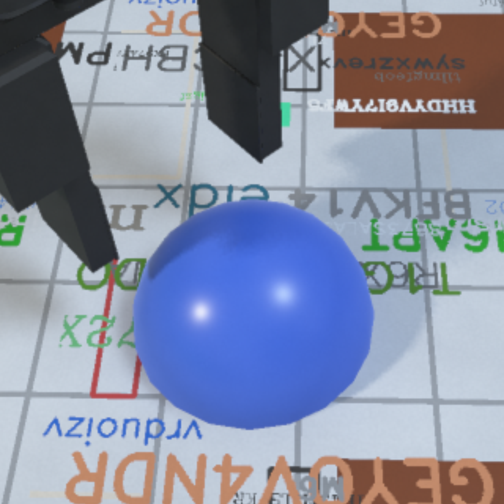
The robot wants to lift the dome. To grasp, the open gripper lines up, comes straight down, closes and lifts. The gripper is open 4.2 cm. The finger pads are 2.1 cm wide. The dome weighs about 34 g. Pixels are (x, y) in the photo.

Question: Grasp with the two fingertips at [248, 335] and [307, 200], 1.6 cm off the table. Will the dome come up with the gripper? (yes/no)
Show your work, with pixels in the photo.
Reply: Way in: a finger hits the dome at [227, 306].
Answer: no
